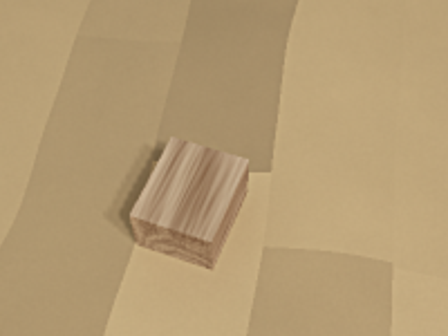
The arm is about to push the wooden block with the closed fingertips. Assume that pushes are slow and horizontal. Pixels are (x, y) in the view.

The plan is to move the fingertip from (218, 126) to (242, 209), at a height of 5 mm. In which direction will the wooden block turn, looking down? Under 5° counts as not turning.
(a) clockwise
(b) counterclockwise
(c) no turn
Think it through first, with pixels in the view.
In the view, it goes mostly down.
The center of mass is at (192, 202). Projected to the push's height, it's at (192, 207).
The push's line passes right of the center of mass.
Pushing down, right of the center of mass, turns it clockwise.
Answer: a
